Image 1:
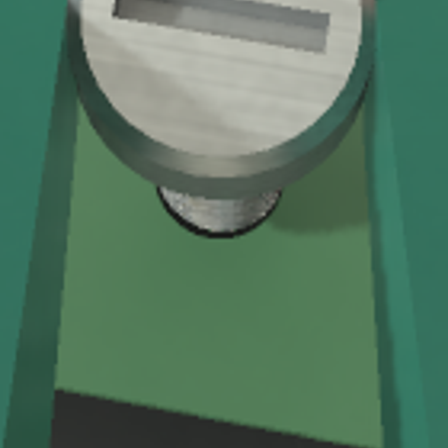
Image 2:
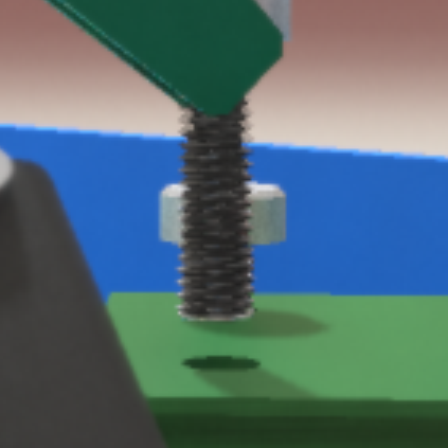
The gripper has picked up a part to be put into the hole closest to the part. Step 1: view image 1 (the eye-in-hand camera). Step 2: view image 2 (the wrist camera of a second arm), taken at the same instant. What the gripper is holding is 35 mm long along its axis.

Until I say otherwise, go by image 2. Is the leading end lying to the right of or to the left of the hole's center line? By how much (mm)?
0.7 mm left

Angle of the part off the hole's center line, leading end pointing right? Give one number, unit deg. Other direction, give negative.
0

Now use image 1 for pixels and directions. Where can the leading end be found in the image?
(221, 167)

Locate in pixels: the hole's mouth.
(219, 172)

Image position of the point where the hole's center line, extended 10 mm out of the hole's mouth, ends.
(219, 136)

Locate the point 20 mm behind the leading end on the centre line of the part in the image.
(221, 88)

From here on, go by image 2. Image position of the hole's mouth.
(221, 363)

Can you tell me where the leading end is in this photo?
(215, 317)

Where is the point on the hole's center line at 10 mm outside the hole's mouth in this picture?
(221, 266)

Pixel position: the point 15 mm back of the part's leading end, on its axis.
(215, 170)

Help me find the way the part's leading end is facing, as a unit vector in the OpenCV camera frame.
[0.00, 1.00, 0.00]

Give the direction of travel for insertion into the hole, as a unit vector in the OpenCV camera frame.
[0.00, 1.00, 0.00]

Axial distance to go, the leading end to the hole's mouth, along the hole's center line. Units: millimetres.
4.8 mm

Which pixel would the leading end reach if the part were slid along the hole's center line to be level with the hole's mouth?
(214, 363)

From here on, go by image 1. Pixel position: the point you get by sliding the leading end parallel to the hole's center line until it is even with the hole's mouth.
(221, 183)

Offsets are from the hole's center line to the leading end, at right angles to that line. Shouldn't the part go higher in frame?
Yes

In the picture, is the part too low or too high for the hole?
It's too low in the picture.

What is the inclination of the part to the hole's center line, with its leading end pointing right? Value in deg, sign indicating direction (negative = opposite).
0
